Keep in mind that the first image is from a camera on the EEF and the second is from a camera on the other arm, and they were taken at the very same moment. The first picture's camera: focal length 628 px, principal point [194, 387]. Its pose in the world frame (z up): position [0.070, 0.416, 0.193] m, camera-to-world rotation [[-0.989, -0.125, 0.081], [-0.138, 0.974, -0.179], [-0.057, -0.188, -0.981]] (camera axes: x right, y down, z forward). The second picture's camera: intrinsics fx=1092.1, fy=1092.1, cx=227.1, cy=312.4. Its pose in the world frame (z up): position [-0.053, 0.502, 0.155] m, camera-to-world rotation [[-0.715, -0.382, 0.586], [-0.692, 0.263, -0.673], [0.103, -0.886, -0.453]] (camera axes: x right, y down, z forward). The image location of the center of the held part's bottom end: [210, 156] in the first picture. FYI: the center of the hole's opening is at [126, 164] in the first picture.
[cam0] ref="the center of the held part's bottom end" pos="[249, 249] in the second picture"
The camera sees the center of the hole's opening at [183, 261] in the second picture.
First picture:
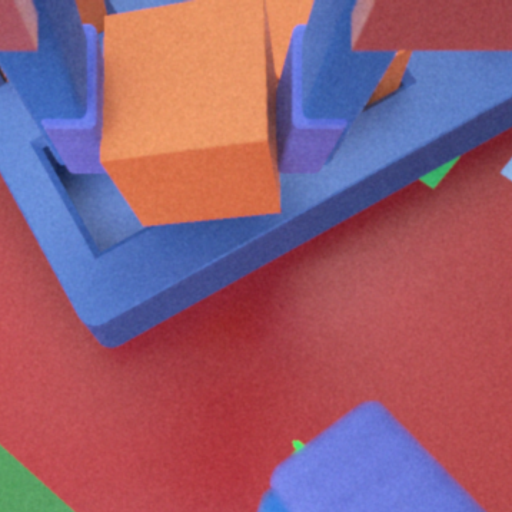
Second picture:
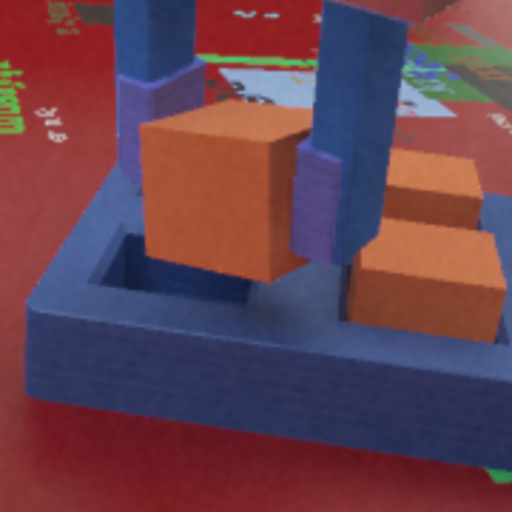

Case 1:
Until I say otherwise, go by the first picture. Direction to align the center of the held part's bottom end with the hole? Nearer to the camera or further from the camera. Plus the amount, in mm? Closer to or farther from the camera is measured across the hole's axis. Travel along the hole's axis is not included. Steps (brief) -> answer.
The first picture: lower end at [210, 156], hole at [126, 164]
The second picture: lower end at [249, 249], hole at [183, 261]
Let g be the gap along the axis, d the offset away from the first picture's camera, and s the offset to the right in the first picture
s ≈ 20.1 mm
In the first picture it looks -3.6 mm out along the axis: 0.53 g + 0.85 d - 0.1 s = -3.6
In the second picture it looks 4.0 mm out along the axis: 0.91 g + 0.37 d - 0.18 s = 4.0
Solving: g = 12.2 mm, d = -9.5 mm
=> 9.5 mm further
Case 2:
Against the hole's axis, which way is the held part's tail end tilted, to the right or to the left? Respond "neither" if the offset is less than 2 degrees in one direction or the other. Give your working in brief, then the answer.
Lower end at [210, 156]
20 mm back along its center line: [190, 101]
If it were straight, that would be at [207, 100]
The difference has a component of 15.9 px to the left
At about 5.09 px/mm, that's 15.9 / 5.09 = 3.1 mm
Its tail end leans asin(3.1 / 20) = 9° that way, so its lower end points to the right
=> left
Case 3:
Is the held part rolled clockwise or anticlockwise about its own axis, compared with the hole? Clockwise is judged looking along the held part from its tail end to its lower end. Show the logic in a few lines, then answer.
Across its lower end, its midline runs from [144, 164] to [279, 147]
Matched to the hole, that would run from [152, 193] to [269, 118]
So it's rolled about 29° clockwise
=> clockwise
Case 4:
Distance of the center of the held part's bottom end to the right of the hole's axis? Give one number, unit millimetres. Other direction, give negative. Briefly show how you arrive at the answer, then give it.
Lower end at [210, 156], hole at [126, 164]
Gap along the axis ≈ 12.4 mm
Pushed straight in, it lands at [211, 183]
Its miss has a component of 80.6 px to the right
Scale that way ≈ 4.02 px/mm
Offset = 80.6 / 4.02 = 20.0 mm
=> 20.0
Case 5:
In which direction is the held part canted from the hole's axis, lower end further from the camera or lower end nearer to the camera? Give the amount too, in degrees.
2 degrees nearer
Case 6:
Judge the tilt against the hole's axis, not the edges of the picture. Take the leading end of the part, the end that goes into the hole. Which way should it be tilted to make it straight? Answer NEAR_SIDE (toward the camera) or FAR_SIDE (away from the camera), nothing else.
FAR_SIDE
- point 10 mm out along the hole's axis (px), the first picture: [119, 141]
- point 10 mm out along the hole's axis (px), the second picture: [186, 221]
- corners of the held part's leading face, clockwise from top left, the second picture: [146, 256], [232, 220], [350, 242], [269, 283]
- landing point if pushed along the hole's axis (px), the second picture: [243, 301]
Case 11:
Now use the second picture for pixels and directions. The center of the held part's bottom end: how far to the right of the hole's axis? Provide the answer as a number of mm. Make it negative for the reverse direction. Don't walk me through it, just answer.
14.4
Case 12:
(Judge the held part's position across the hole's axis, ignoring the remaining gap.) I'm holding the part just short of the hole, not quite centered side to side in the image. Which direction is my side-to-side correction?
Leftward.
